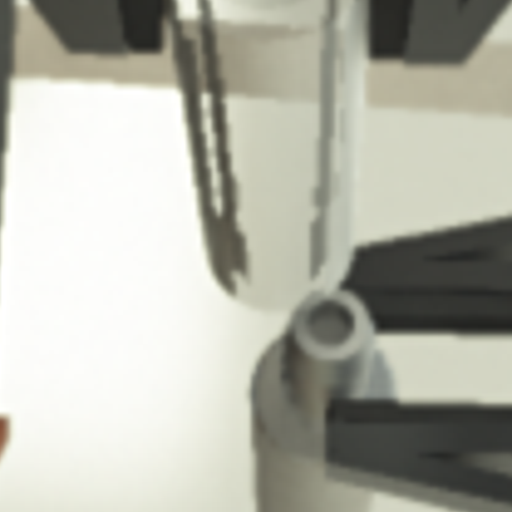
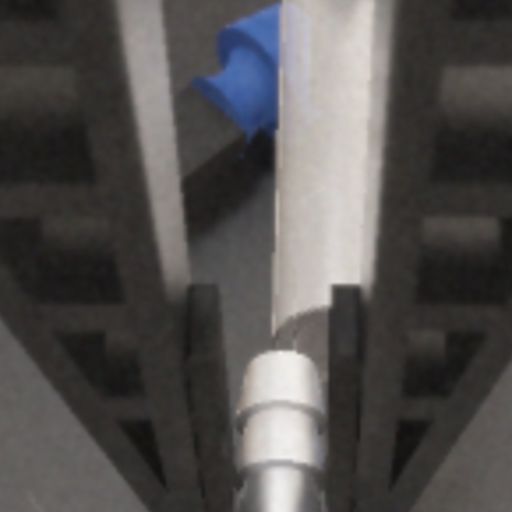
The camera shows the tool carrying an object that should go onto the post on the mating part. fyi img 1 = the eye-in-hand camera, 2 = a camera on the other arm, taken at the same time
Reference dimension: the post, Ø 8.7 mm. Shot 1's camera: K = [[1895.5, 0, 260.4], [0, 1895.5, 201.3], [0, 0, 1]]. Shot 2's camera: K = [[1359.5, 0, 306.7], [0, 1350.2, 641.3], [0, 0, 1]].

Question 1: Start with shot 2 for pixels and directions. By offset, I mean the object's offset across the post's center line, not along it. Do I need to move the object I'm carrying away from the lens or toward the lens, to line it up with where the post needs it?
I need to move it toward the lens.
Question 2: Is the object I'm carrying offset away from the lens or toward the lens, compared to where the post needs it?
It's offset away from the lens.
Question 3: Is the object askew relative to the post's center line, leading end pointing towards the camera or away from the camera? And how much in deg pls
1 degree towards
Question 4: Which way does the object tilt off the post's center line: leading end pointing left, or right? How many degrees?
1 degree left
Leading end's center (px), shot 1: (278, 241)
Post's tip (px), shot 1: (330, 323)
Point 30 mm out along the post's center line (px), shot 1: (341, 210)
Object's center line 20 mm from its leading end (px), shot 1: (274, 155)
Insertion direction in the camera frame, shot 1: [0.01, 0.34, 0.94]
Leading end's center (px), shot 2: (337, 347)
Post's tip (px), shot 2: (281, 371)
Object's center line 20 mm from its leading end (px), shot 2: (338, 190)
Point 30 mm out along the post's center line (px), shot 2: (283, 126)
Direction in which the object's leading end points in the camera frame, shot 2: [-0.01, 0.92, -0.39]
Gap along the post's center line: 6.1 mm
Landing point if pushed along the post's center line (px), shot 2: (337, 399)
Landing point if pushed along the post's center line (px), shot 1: (278, 263)
